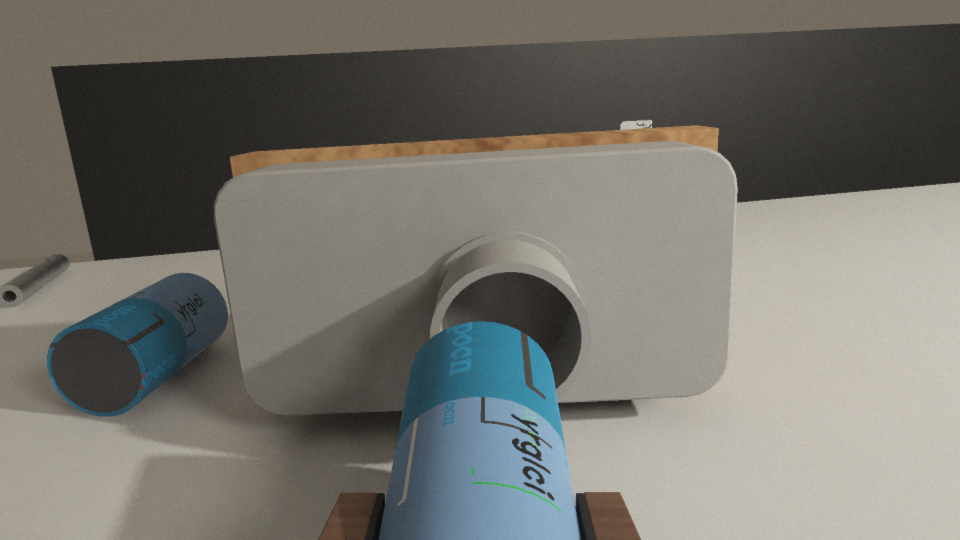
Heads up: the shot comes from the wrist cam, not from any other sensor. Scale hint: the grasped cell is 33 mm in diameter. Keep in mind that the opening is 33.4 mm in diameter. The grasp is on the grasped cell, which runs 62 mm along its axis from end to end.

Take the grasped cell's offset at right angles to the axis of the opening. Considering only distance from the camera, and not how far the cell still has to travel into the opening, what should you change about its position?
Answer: Move it closer to the camera

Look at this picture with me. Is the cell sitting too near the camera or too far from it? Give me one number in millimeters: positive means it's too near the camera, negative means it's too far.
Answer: -8 mm

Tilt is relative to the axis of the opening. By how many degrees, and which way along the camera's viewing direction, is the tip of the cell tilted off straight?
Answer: 11° toward the camera

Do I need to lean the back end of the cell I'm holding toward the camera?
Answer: Yes.

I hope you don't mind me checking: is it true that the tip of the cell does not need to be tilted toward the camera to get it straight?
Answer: Yes

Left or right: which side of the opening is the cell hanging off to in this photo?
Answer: left

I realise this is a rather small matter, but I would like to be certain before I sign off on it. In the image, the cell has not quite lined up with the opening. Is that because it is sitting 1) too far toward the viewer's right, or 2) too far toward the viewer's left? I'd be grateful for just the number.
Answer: 2

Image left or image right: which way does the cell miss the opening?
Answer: Image left
